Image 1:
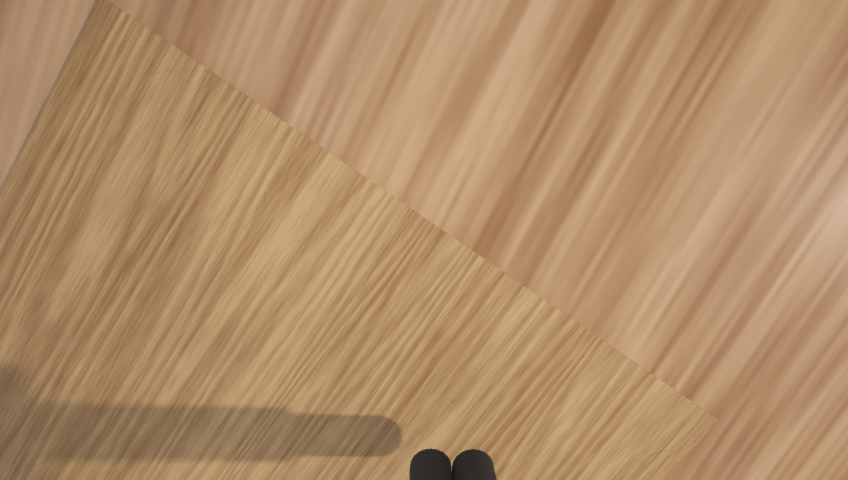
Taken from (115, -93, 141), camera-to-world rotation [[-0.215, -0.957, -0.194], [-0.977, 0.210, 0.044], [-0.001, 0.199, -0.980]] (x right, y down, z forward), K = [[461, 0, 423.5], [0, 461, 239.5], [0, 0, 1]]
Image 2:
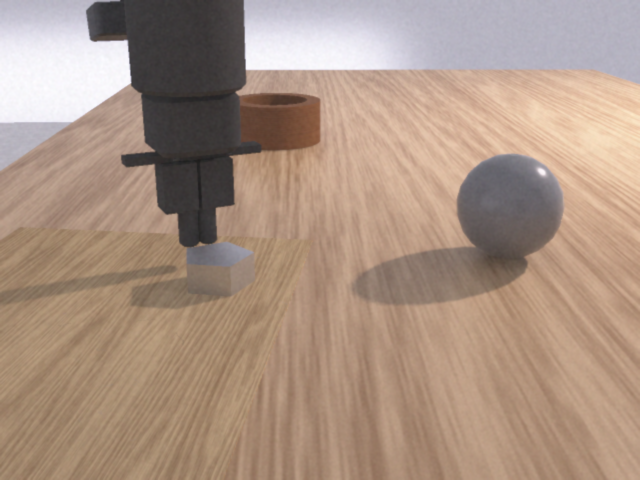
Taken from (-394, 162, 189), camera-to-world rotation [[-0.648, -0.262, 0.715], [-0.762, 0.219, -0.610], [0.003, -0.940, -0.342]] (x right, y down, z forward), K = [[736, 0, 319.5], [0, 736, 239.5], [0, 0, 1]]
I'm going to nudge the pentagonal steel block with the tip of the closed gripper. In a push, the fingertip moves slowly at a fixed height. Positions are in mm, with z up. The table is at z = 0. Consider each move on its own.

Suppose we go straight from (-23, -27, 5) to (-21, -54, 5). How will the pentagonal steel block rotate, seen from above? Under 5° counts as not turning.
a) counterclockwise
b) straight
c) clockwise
b

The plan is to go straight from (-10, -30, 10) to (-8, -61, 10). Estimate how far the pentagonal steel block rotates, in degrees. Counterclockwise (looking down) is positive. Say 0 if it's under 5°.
-14

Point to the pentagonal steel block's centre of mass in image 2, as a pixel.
(217, 268)

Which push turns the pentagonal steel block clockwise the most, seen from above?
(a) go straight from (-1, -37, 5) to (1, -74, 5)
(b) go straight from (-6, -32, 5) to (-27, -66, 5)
(a)

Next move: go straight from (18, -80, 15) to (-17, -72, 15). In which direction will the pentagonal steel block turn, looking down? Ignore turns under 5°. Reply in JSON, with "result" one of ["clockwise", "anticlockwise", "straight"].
{"result": "straight"}

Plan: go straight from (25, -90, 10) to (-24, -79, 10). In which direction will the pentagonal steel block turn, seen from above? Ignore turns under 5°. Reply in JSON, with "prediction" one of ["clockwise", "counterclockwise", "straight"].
{"prediction": "clockwise"}

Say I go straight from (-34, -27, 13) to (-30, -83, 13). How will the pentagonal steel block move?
It slides, and turns counterclockwise by about 50° (seen from above).

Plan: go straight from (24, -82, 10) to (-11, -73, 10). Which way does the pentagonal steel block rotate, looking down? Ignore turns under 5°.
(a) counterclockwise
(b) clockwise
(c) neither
c

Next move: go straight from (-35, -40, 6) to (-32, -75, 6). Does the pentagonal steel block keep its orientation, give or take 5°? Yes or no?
No

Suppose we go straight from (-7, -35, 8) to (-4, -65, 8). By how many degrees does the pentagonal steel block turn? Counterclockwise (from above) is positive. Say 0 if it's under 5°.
-28

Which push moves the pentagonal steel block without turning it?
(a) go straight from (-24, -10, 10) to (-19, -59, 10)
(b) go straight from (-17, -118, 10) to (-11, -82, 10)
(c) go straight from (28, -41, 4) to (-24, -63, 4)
(a)
